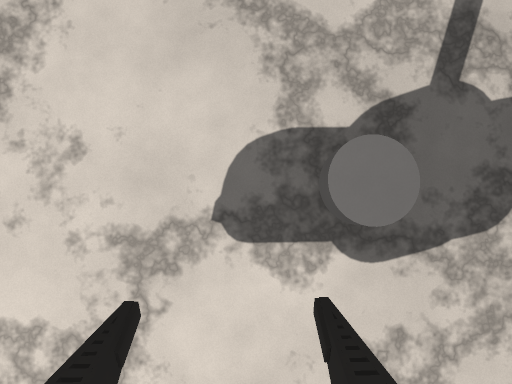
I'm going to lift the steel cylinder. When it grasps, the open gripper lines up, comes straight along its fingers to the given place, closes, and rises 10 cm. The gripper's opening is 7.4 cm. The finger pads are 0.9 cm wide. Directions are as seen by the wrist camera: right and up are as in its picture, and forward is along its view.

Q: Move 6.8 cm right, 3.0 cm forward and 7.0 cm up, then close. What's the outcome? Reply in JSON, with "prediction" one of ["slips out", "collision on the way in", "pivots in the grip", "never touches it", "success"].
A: {"prediction": "never touches it"}

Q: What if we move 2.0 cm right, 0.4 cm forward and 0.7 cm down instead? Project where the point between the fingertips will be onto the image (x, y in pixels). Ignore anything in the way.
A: (273, 319)

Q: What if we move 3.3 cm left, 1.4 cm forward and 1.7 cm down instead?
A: (158, 332)

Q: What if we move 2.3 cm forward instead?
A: (231, 291)

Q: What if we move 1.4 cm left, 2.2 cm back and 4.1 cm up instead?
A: (183, 212)
